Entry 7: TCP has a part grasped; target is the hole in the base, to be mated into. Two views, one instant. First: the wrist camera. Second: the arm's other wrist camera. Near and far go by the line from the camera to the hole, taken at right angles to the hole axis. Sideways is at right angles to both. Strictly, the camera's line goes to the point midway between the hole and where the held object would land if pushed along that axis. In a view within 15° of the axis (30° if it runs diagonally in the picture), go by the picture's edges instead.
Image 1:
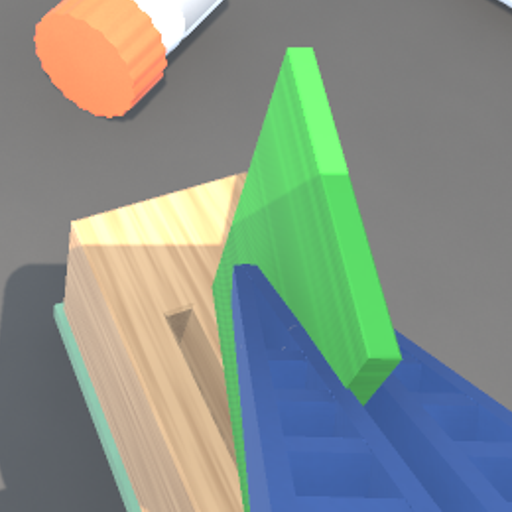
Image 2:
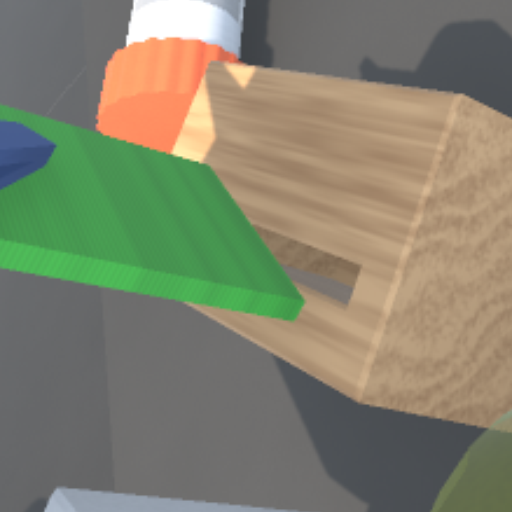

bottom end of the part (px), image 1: (236, 394)
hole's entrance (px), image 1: (232, 418)
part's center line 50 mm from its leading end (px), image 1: (311, 233)
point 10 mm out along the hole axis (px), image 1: (246, 393)
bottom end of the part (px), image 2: (248, 235)
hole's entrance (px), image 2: (274, 252)
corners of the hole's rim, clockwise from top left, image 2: (217, 210), (358, 264), (345, 304), (205, 241)
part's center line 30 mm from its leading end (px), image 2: (27, 181)
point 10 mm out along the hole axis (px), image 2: (210, 233)
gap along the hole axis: 3.4 mm
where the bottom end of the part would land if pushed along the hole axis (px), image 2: (269, 241)
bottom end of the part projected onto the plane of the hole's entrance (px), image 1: (232, 402)
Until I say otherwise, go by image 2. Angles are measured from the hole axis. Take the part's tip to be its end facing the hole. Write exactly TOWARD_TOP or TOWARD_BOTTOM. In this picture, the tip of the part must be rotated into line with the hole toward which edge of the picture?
TOWARD_BOTTOM
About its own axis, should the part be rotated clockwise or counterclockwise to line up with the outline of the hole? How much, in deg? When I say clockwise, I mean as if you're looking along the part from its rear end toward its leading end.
counterclockwise, 19 degrees
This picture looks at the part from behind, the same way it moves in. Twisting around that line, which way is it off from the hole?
Clockwise.
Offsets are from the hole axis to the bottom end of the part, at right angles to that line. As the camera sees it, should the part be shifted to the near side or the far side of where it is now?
the near side
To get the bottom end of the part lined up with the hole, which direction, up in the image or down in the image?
down
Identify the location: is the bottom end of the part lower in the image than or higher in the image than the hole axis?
higher
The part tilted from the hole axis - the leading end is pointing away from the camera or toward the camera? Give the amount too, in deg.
away, 1 degree
